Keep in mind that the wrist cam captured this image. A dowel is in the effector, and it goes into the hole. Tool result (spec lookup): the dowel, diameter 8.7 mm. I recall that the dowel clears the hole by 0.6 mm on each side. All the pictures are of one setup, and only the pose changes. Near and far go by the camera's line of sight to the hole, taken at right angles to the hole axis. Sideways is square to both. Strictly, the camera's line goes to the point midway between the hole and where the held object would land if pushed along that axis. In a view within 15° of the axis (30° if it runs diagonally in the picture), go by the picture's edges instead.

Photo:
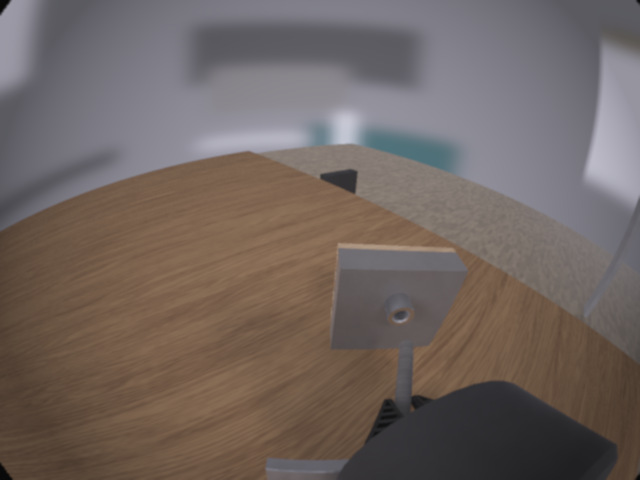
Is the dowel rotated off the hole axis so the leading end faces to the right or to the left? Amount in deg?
right, 13°
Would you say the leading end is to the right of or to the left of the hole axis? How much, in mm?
left, 1 mm
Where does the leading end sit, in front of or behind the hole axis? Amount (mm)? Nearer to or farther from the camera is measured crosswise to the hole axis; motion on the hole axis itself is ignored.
behind, 4 mm
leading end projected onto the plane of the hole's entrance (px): (400, 321)
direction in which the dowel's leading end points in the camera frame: [0.25, -0.51, 0.82]

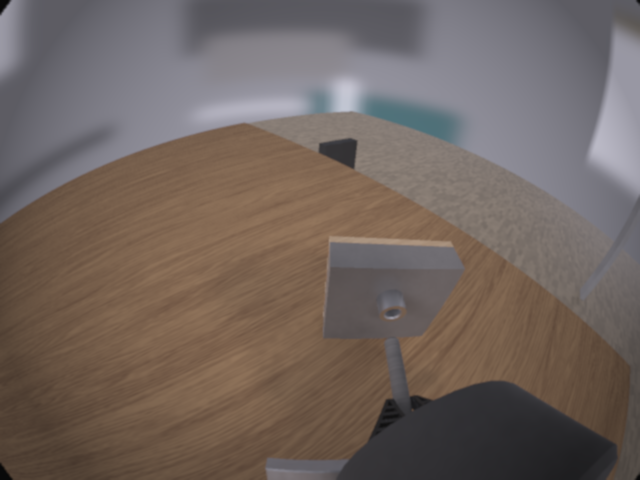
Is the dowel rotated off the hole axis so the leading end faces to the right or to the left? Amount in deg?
left, 1°
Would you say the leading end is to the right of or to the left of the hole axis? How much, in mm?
left, 4 mm
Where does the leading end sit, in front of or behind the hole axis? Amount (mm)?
0 mm
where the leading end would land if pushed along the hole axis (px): (386, 315)
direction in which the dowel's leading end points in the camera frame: [0.00, -0.60, 0.80]

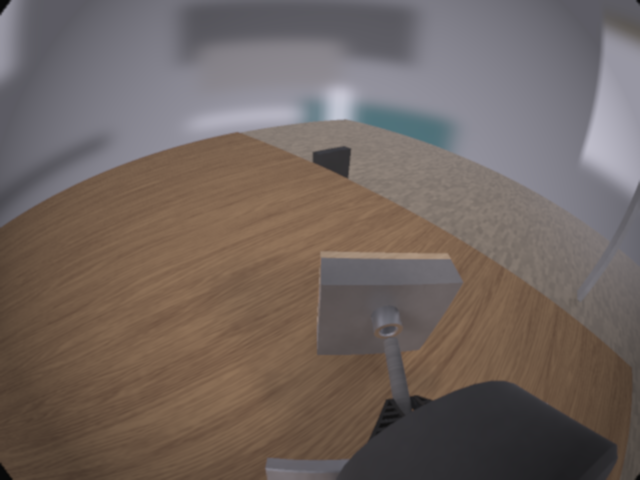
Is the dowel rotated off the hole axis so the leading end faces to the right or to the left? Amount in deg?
0°
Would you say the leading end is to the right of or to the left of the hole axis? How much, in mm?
0 mm
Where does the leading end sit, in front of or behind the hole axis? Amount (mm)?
0 mm
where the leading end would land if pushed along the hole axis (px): (388, 331)
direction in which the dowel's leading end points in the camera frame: [-0.02, -0.61, 0.80]

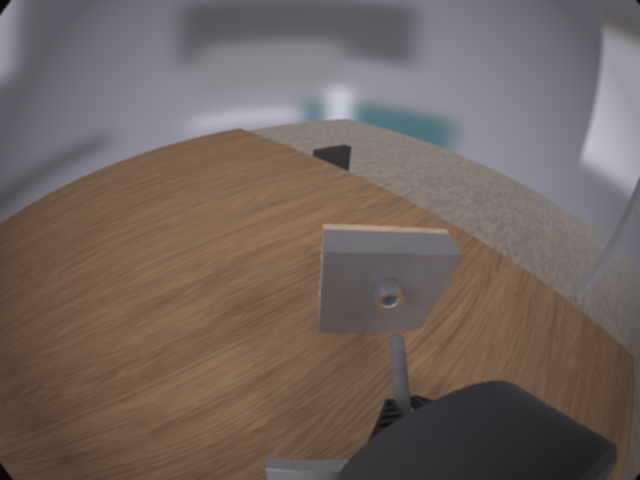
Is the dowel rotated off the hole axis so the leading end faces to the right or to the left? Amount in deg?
right, 6°
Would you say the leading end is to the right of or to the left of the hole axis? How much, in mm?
left, 1 mm
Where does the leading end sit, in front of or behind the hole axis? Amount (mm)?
behind, 6 mm
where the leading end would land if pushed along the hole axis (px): (389, 308)
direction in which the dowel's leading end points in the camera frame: [0.05, -0.68, 0.73]

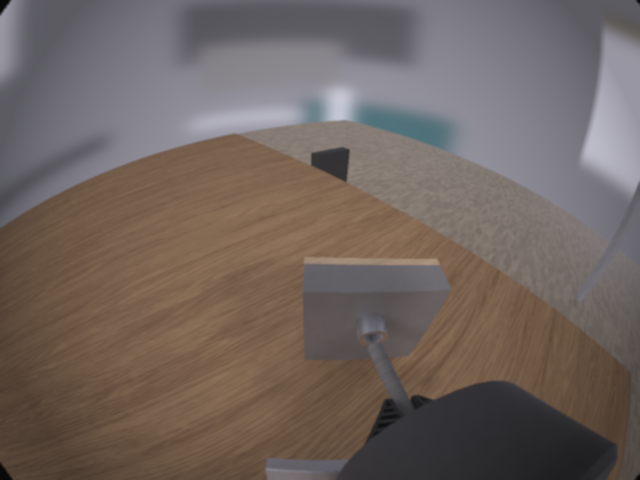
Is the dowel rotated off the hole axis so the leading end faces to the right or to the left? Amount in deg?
left, 15°
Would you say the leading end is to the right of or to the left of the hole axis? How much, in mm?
0 mm
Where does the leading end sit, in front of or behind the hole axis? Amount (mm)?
behind, 2 mm
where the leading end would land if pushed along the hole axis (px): (372, 340)
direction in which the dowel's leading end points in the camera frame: [-0.26, -0.52, 0.81]

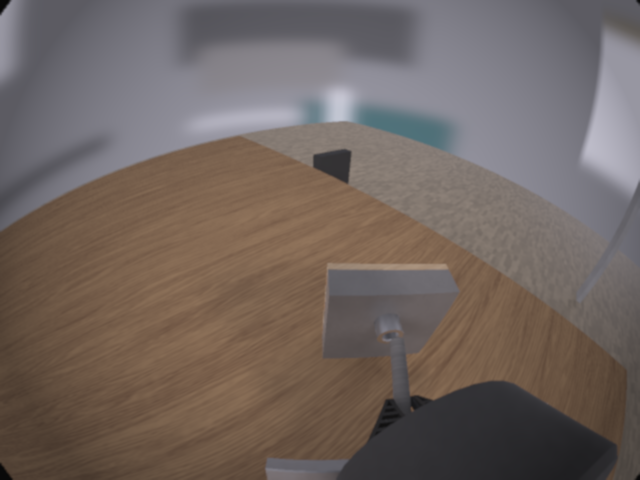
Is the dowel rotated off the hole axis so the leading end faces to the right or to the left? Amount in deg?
right, 6°
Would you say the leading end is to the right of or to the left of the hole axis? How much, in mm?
right, 4 mm
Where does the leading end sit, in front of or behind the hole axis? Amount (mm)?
in front, 12 mm
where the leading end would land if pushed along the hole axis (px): (393, 326)
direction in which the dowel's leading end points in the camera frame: [0.09, -0.60, 0.80]

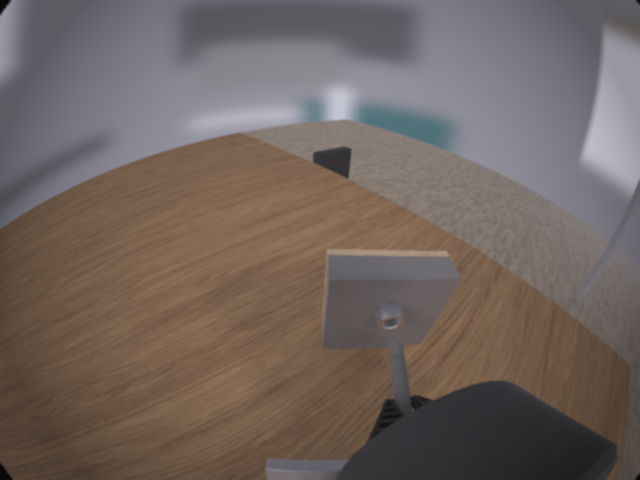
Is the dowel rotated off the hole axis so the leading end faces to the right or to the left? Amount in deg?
right, 4°
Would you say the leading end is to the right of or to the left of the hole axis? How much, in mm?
0 mm
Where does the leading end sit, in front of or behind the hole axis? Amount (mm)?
0 mm
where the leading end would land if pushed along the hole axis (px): (391, 324)
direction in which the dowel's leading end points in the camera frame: [0.09, -0.50, 0.86]

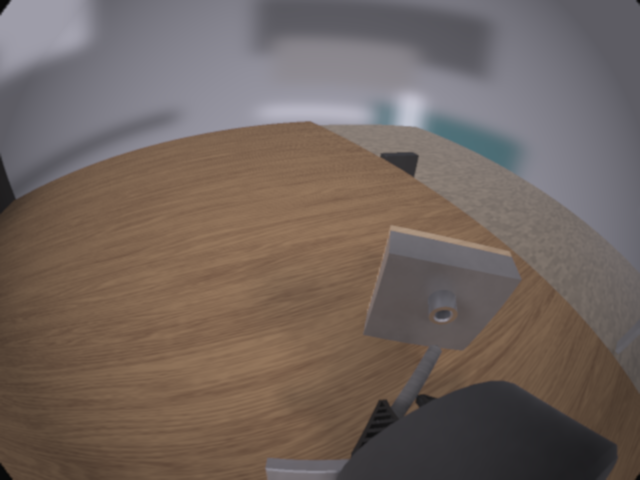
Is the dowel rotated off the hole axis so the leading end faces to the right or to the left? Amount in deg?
right, 24°
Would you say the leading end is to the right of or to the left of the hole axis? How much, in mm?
left, 5 mm
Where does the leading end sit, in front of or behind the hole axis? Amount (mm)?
behind, 13 mm
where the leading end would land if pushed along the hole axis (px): (435, 328)
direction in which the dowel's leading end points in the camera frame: [0.65, -0.46, 0.61]
